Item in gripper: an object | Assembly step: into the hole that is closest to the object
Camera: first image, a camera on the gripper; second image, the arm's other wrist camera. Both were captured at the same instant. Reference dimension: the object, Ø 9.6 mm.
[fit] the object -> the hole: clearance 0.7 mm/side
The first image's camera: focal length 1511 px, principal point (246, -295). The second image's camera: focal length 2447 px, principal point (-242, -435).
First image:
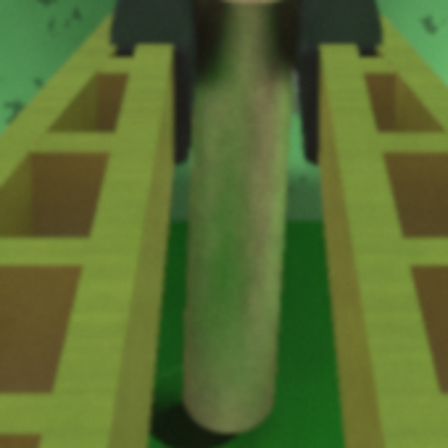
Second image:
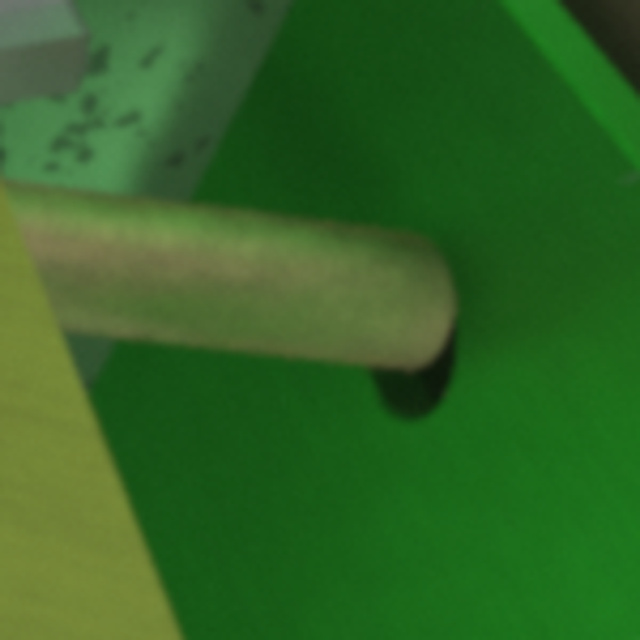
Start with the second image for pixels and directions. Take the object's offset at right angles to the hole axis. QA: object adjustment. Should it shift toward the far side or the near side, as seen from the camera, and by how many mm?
Far side, 2 mm

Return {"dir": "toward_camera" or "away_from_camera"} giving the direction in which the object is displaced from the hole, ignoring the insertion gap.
{"dir": "toward_camera"}

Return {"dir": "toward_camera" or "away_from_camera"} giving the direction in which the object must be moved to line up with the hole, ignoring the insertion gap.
{"dir": "away_from_camera"}

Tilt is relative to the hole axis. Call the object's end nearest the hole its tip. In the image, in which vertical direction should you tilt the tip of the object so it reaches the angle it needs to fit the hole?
Up

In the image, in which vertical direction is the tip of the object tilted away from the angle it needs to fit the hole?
Down

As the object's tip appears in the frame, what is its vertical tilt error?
Tip tilted down

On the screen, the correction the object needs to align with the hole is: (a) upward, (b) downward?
(b) downward

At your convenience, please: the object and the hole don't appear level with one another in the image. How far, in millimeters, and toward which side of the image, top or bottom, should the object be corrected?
Toward the bottom, 3 mm

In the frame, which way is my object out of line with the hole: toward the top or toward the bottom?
top
